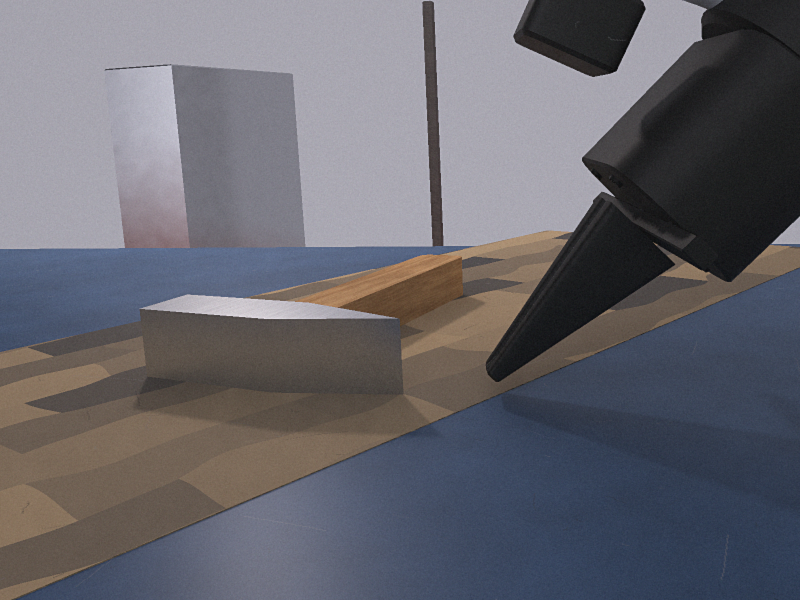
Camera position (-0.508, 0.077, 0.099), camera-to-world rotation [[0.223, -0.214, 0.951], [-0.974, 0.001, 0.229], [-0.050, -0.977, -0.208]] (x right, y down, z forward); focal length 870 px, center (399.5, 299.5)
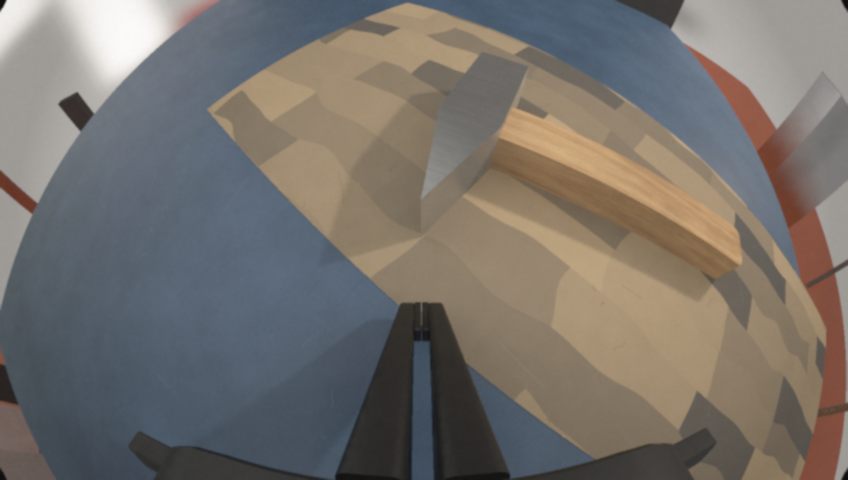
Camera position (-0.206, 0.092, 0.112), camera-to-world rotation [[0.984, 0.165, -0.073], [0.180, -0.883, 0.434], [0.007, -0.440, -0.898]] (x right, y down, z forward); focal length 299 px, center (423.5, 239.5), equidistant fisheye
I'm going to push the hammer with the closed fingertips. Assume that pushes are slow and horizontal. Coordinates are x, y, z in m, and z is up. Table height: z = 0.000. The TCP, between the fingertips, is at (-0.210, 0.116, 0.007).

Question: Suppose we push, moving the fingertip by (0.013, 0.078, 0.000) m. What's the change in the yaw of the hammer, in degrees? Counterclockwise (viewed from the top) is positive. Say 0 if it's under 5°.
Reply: -14
